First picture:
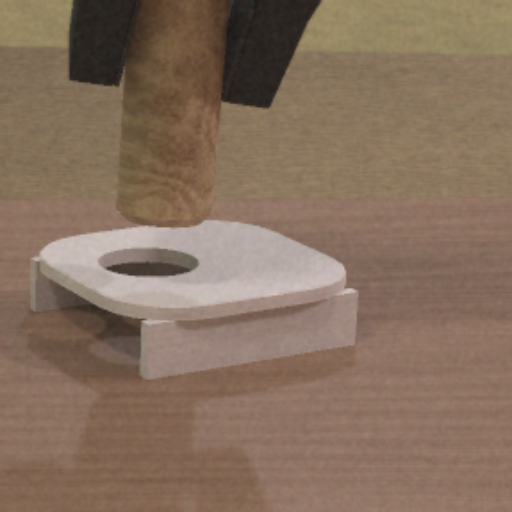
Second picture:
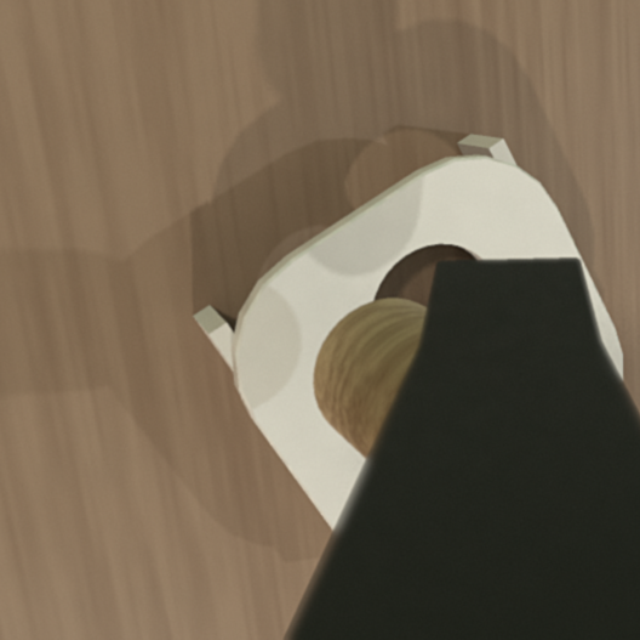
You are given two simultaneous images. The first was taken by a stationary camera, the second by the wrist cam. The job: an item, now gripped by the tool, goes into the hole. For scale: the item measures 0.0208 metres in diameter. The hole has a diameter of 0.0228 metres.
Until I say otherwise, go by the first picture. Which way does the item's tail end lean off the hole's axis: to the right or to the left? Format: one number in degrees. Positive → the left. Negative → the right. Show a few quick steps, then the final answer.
Leading end at [163, 219]
30 mm back along its center line: [173, 78]
If it were straight, that would be at [167, 80]
The difference has a component of 5.6 px to the right
At about 4.76 px/mm, that's 5.6 / 4.76 = 1.2 mm
Its tail end leans asin(1.2 / 30) = 2° that way, so its leading end points to the left
Answer: -2

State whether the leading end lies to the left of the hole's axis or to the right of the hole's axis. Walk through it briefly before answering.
Leading end at [163, 219], hole at [148, 262]
Gap along the axis ≈ 14.1 mm
Pushed straight in, it lands at [161, 282]
Its miss has a component of 13.5 px to the right
Scale that way ≈ 4.53 px/mm
Offset = 13.5 / 4.53 = 3.0 mm
Answer: Right

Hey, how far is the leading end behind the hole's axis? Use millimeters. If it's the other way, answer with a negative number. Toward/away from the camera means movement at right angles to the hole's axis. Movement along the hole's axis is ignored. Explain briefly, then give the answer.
The first picture: leading end at [163, 219], hole at [148, 262]
The second picture: leading end at [379, 367], hole at [439, 314]
Let g be the gap along the axis, d the offset away from the first picture's camera, and s the offset to the right in the first picture
s ≈ 3.0 mm
In the first picture it looks 9.2 mm out along the axis: 0.96 g + 0.28 d = 9.2
In the second picture it looks -3.8 mm out along the axis: 0.46 g + 0.76 d + 0.46 s = -3.8
Solving: g = 14.1 mm, d = -15.3 mm
Answer: -15.3

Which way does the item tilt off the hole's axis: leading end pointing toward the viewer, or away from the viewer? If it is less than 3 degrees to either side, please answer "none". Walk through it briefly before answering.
Leading end at [163, 219]
30 mm back along its center line: [173, 78]
If it were straight, that would be at [167, 80]
The difference has a component of 1.9 px away from the viewer
At about 1.0 px/mm, that's 1.9 / 1.0 = 1.9 mm
Its tail end leans asin(1.9 / 30) = 4° that way, so its leading end points toward the viewer
Answer: Toward
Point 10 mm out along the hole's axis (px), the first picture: [149, 218]
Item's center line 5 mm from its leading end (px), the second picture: [394, 377]
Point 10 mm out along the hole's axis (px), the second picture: [465, 329]
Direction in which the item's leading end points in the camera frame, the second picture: [-0.53, -0.25, 0.81]
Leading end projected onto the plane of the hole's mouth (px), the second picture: [346, 342]

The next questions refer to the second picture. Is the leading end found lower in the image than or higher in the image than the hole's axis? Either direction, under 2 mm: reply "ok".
Lower

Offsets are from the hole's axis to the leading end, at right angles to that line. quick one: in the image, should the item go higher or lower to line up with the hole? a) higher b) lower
a

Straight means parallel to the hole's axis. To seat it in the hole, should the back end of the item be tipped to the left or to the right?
left

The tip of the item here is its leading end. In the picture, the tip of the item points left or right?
left
